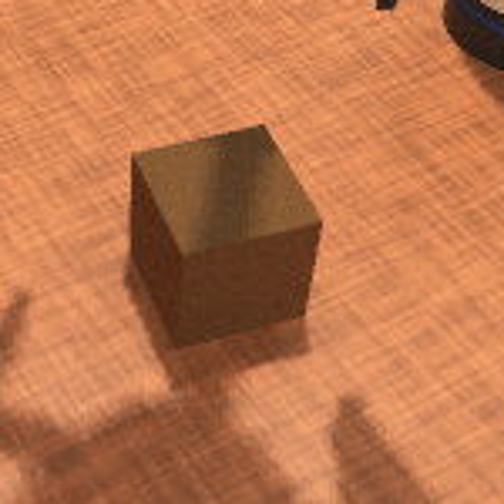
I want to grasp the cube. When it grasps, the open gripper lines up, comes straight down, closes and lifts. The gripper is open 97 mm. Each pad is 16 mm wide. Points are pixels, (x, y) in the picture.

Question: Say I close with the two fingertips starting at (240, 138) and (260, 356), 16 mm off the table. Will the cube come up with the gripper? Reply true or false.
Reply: true
